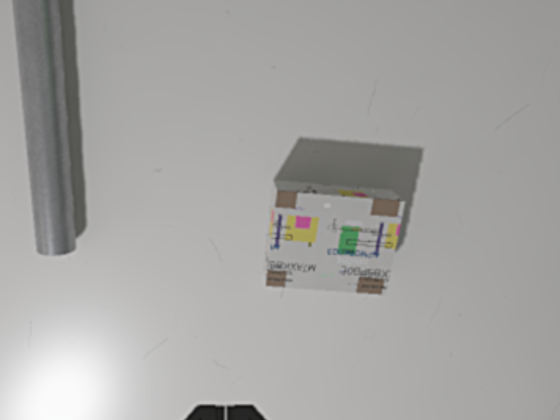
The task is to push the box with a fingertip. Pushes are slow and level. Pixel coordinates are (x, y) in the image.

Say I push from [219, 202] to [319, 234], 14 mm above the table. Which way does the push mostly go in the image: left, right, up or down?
right

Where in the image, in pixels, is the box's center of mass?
[329, 237]

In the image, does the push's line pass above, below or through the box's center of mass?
Through it

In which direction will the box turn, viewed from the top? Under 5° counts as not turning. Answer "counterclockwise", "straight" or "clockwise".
straight
